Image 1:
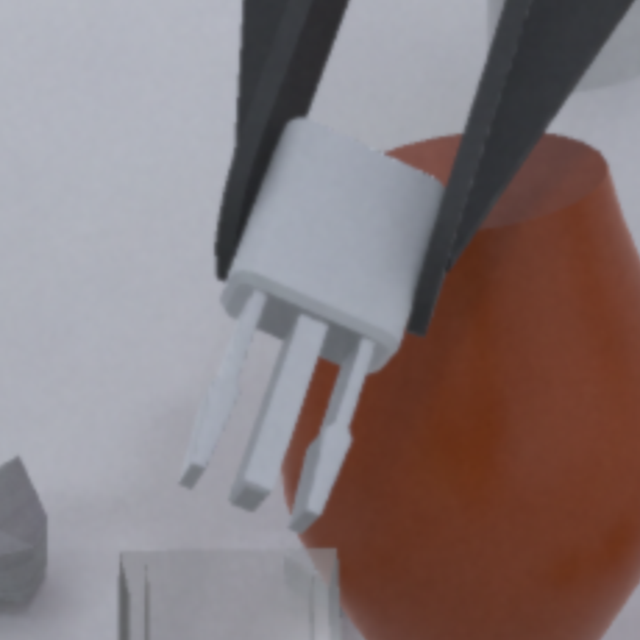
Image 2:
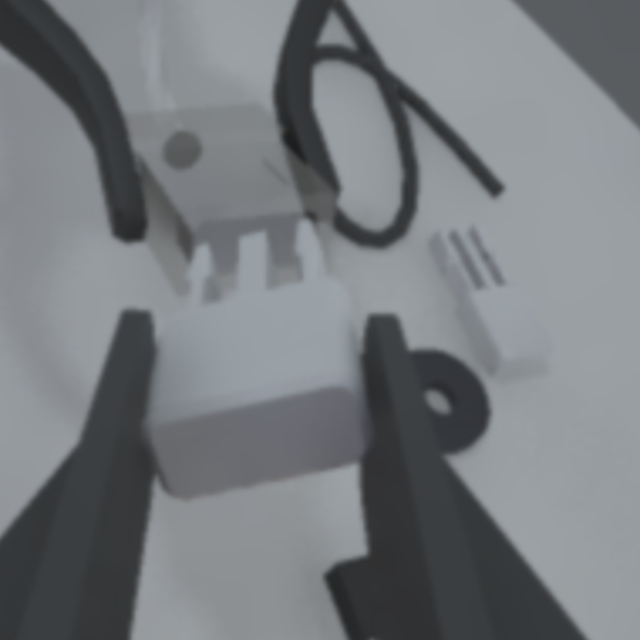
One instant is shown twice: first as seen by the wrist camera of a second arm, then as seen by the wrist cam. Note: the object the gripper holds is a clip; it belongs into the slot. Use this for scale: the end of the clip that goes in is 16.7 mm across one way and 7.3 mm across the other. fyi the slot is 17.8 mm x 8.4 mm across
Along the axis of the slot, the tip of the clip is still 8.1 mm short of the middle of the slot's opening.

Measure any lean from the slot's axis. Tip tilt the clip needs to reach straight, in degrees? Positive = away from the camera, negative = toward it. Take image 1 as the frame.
-3.2°

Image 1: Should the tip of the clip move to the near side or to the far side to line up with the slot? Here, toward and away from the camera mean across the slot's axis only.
far side

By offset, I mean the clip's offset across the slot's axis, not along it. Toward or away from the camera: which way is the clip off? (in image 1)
Toward the camera

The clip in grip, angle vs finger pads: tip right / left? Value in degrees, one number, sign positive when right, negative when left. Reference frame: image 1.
0.0

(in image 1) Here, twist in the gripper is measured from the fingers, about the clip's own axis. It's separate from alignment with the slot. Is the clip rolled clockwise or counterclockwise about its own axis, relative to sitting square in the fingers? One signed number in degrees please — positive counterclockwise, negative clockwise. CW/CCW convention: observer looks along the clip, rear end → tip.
+15.4

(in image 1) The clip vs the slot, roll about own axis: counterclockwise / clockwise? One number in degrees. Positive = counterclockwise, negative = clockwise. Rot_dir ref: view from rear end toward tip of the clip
+15.4

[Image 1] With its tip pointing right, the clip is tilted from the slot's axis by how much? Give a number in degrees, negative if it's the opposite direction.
-18.6

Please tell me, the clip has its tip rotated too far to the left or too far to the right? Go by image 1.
Too far to the left.
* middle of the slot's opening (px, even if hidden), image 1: (228, 574)
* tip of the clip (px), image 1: (248, 499)
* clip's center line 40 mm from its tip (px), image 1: (349, 203)
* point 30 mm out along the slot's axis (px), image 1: (225, 338)
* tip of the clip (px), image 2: (259, 258)
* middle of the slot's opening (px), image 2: (256, 244)
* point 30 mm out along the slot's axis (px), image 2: (338, 349)
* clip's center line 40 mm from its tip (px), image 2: (258, 414)
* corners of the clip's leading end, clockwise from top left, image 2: (196, 246), (310, 219), (323, 270), (211, 296)
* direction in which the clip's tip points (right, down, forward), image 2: [0.00, -0.44, 0.90]
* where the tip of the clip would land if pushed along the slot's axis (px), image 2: (241, 234)
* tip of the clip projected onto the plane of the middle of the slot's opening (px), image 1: (249, 567)
